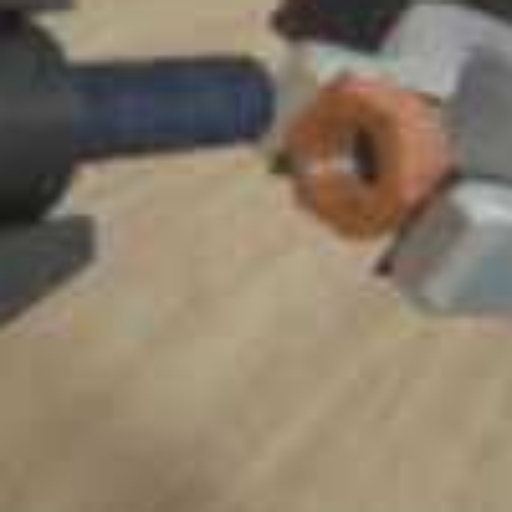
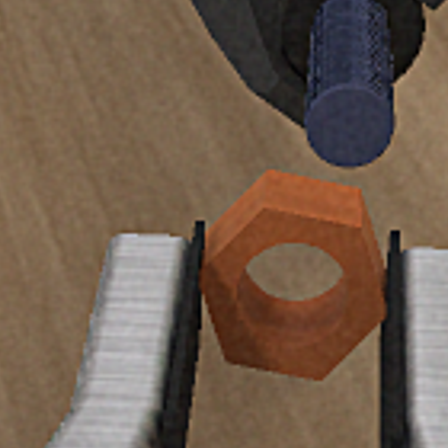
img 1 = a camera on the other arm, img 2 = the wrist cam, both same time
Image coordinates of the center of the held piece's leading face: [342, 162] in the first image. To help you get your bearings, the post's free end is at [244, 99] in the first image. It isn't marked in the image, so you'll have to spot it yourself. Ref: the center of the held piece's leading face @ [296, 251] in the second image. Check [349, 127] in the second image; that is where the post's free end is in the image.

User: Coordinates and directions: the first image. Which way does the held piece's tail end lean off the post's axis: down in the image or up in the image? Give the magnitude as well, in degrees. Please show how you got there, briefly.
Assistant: Leading end at [342, 162]
10 mm back along its center line: [409, 152]
If it were straight, that would be at [409, 153]
The difference has a component of 0.9 px up in the image
At about 10.65 px/mm, that's 0.9 / 10.65 = 0.1 mm
Its tail end leans asin(0.1 / 10) = 1° that way, so its leading end points down in the image
Final answer: Up, 1 degree
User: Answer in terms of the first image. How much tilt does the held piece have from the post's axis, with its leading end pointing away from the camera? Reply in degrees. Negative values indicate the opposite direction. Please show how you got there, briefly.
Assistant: Leading end at [342, 162]
10 mm back along its center line: [409, 152]
If it were straight, that would be at [409, 153]
The difference has a component of 0.2 px towards the camera
At about 8.67 px/mm, that's 0.2 / 8.67 = 0.0 mm
Its tail end leans asin(0.0 / 10) = 0° that way
Final answer: 0
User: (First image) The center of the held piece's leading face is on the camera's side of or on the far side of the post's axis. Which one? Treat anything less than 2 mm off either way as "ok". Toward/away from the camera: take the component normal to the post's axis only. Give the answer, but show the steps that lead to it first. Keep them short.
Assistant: The first image: leading end at [342, 162], post at [244, 99]
The second image: leading end at [296, 251], post at [349, 127]
Let g be the gap along the axis, d the offset away from the first image's camera, and s the offset downward in the first image
s ≈ 6.3 mm
In the first image it looks 8.2 mm out along the axis: 0.67 g - 0.74 d + 0.03 s = 8.2
In the second image it looks 9.5 mm out along the axis: 0.41 g + 0.65 d + 0.65 s = 9.5
Solving: g = 12.5 mm, d = 0.5 mm
Final answer: ok
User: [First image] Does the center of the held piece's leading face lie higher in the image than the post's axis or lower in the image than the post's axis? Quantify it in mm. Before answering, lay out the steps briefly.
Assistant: Leading end at [342, 162], post at [244, 99]
Gap along the axis ≈ 12.5 mm
Pushed straight on, it lands at [248, 175]
Its miss has a component of 75.7 px down in the image
Scale that way ≈ 11.95 px/mm
Offset = 75.7 / 11.95 = 6.3 mm
Final answer: Lower, 6.3 mm
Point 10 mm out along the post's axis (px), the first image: [321, 93]
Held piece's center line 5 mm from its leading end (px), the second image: [293, 283]
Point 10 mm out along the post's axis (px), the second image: [348, 179]
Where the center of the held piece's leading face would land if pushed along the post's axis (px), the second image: [301, 179]
